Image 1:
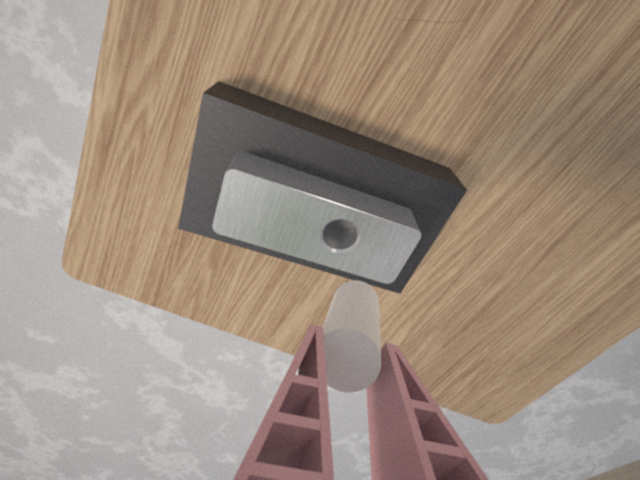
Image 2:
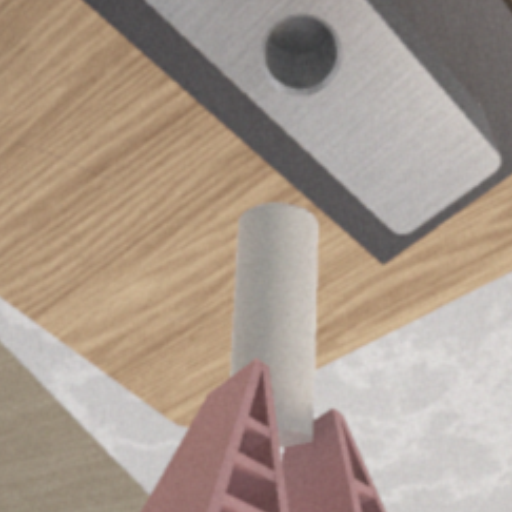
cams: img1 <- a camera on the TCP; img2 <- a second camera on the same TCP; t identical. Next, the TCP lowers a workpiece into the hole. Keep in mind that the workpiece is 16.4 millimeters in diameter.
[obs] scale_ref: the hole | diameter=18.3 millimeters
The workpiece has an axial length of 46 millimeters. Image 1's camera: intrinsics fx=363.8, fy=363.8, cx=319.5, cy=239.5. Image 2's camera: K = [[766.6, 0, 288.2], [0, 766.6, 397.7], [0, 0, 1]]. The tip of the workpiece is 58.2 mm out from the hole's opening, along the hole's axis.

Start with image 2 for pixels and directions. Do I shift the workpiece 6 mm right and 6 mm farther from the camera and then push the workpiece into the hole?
No. That move goes the wrong way. Swing the workpiece's back end 4 degrees right and 26 degrees closer to the camera, pivoting on its tip. Shift the workpiece 6 mm right and 6 mm closer to the camera. Then guide it straight in.
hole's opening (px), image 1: (340, 236)
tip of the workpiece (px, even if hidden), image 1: (355, 301)
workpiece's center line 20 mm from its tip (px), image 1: (352, 321)
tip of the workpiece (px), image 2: (278, 220)
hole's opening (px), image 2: (300, 56)
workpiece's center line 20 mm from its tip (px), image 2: (274, 311)
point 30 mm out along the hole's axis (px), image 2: (304, 119)
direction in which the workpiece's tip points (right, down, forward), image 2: [0.03, -0.97, 0.26]
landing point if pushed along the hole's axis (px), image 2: (276, 82)
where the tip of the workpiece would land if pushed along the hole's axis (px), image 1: (346, 221)
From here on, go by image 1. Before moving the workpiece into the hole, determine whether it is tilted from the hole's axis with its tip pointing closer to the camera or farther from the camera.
farther
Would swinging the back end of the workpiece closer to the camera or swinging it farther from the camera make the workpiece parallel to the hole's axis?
farther
